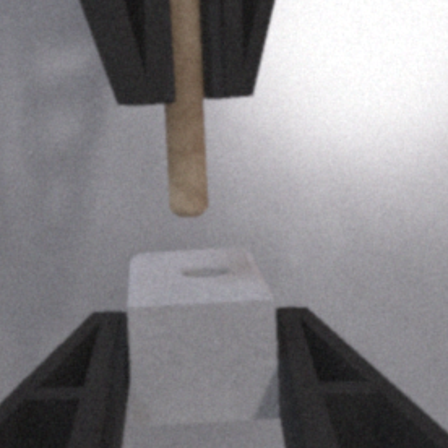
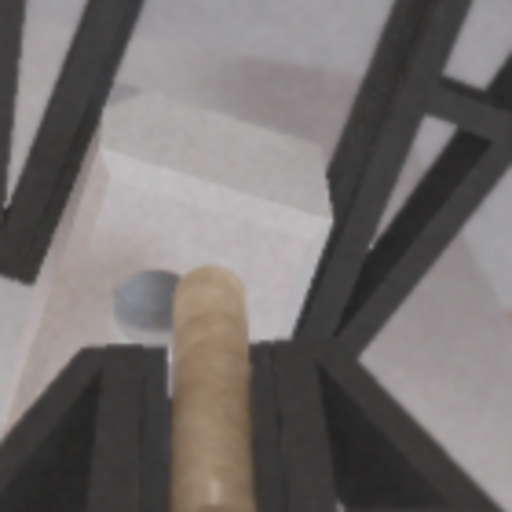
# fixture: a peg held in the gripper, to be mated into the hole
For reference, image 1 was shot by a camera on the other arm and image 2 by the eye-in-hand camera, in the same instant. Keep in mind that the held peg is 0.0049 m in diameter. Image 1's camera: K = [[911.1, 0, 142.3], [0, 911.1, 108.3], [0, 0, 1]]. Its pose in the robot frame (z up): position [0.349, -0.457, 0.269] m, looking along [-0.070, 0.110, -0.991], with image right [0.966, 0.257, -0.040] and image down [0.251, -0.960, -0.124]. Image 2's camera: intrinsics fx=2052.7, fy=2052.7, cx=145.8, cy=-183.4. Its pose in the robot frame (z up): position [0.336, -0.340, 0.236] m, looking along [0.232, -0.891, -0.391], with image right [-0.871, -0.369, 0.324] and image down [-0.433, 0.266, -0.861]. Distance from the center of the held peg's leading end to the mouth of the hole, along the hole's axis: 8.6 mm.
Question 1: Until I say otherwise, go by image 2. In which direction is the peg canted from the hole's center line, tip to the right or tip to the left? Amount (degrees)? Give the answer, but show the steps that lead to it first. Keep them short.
Tip at [210, 292]
20 mm back along its center line: [212, 444]
If it were straight, that would be at [212, 444]
The difference has a component of 0.0 px to the right
At about 17.4 px/mm, that's 0.0 / 17.4 = 0.0 mm
Its tail end leans asin(0.0 / 20) = 0° that way
Answer: 0°
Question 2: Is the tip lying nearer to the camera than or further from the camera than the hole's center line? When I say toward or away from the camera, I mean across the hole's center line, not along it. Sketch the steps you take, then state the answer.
Image 2: tip at [210, 292], hole at [156, 312]
Image 1: tip at [189, 215], hole at [204, 270]
Let g be the gap along the axis, d the offset away from image 2's camera, and s the offset to the right in image 2
s ≈ 3.7 mm
In image 2 it looks -1.4 mm out along the axis: 0.43 g + 0.9 d - 0.03 s = -1.4
In image 1 it looks 6.7 mm out along the axis: 0.97 g + 0.23 d - 0.08 s = 6.7
Solving: g = 8.5 mm, d = -5.5 mm
Answer: nearer
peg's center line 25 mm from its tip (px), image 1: [179, 10]
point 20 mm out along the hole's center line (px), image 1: [197, 117]
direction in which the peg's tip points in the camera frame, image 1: [0.05, 1.00, 0.07]
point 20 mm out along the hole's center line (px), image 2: [149, 455]
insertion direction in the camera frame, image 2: [0.02, -0.21, 0.98]
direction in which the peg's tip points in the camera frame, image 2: [0.02, -0.21, 0.98]
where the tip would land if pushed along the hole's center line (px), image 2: [209, 240]
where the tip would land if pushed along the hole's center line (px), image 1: [192, 284]
